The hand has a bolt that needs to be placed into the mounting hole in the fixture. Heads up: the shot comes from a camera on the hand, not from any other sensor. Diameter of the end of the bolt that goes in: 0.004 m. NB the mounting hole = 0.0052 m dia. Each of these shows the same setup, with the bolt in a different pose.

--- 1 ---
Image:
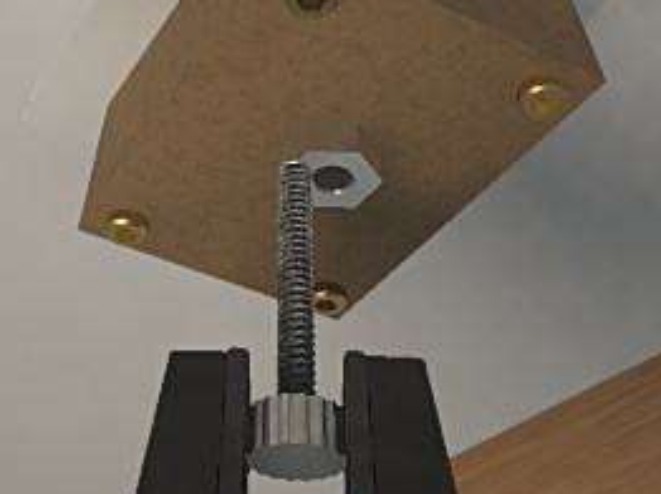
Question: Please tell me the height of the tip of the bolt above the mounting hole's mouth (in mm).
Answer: 3 mm

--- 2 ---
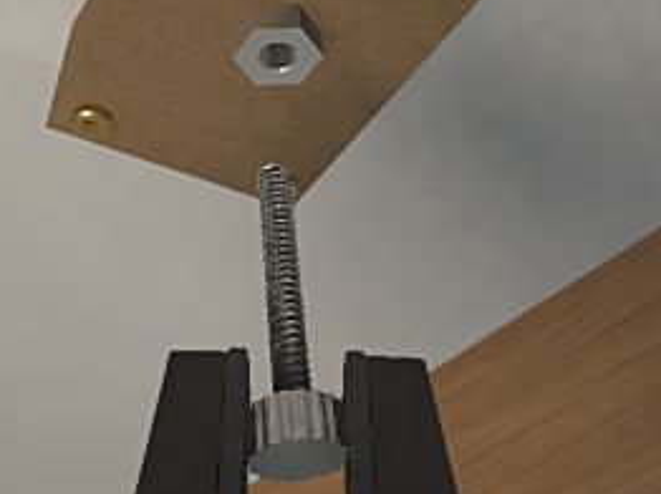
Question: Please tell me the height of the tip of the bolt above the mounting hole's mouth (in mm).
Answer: 17 mm

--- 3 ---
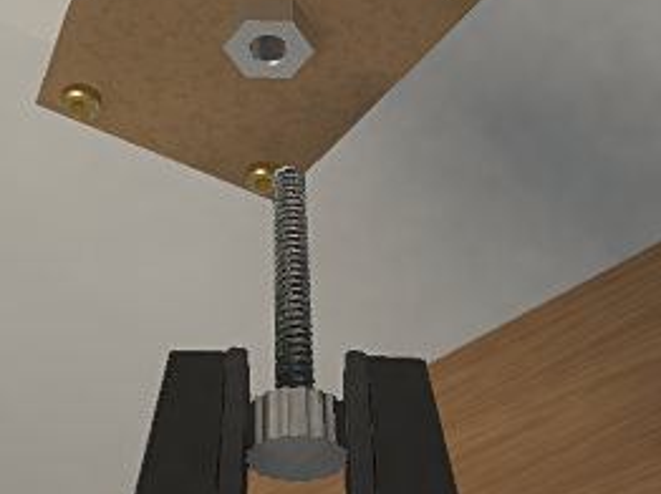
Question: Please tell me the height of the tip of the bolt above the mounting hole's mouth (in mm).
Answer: 17 mm

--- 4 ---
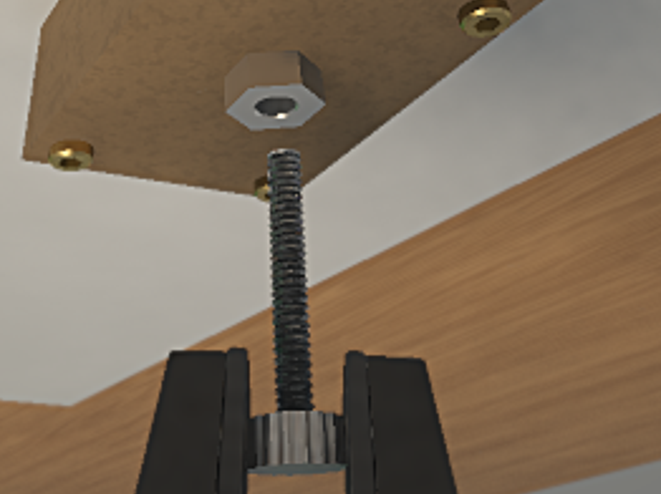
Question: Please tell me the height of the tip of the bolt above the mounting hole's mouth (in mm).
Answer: 7 mm

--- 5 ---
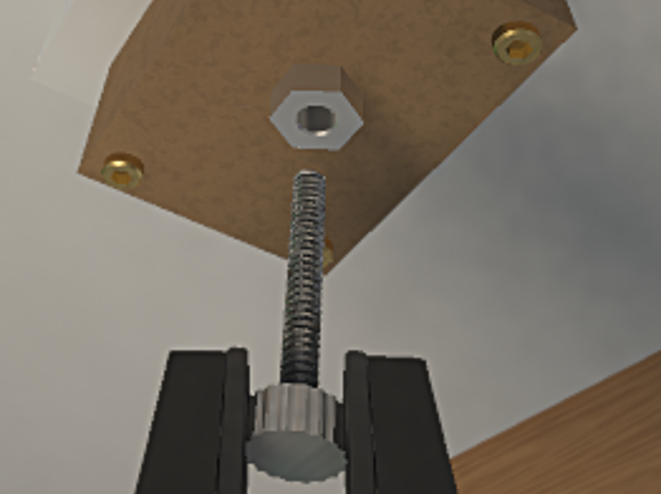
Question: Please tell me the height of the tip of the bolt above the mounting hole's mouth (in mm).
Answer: 10 mm

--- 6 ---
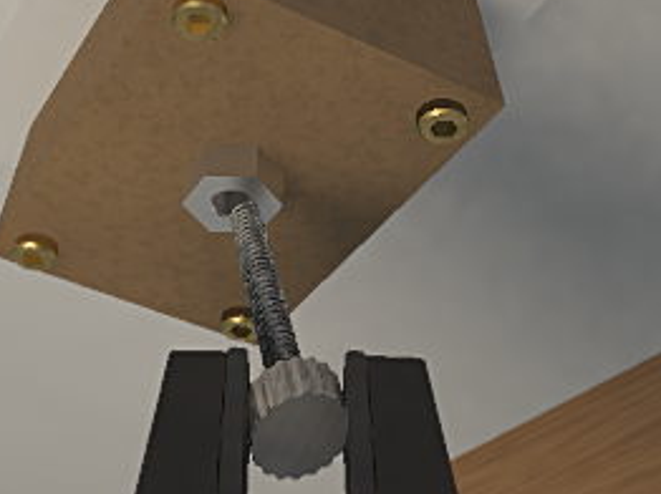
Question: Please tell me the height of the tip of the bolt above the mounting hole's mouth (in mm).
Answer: 1 mm

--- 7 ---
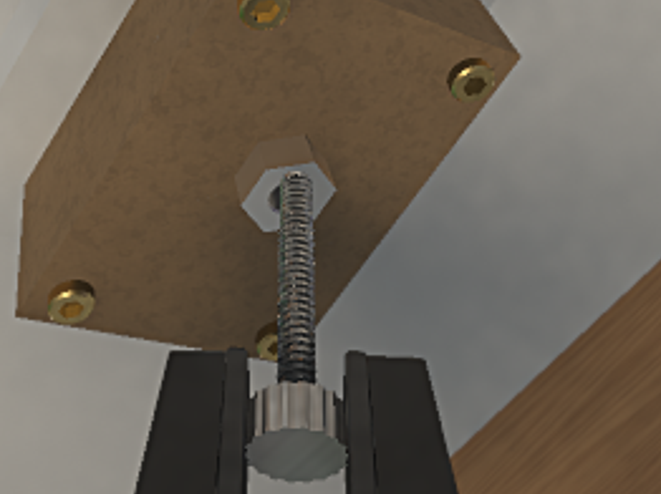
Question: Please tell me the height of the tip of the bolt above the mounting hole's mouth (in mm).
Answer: 3 mm

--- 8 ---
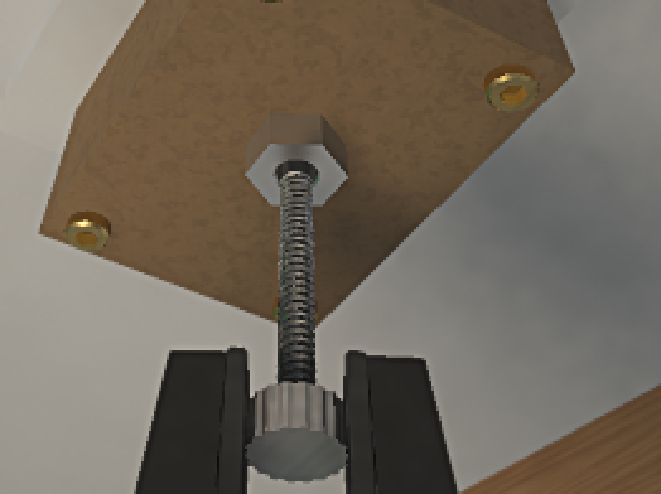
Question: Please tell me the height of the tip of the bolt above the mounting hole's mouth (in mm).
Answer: 1 mm
